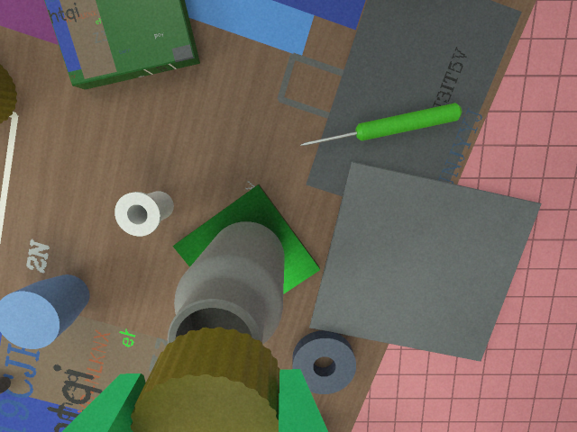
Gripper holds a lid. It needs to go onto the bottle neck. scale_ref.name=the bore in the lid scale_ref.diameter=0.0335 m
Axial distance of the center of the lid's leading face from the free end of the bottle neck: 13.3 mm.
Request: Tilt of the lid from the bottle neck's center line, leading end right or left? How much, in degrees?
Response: Left, 3°

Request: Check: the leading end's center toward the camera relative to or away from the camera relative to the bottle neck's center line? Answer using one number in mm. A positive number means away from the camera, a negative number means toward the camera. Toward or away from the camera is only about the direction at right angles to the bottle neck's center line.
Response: 1

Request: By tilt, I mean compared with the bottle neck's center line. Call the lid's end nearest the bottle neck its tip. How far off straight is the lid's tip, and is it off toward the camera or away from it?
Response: 8°, toward the camera

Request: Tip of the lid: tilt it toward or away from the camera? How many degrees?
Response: Away, 8°
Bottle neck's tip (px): [214, 343]
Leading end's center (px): [218, 377]
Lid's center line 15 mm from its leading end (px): [207, 426]
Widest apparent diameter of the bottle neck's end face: 91 px
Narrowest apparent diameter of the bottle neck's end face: 80 px
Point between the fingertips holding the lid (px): [214, 392]
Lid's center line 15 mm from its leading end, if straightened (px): [206, 419]
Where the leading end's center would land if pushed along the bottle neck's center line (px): [227, 350]
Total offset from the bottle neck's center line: 5 mm
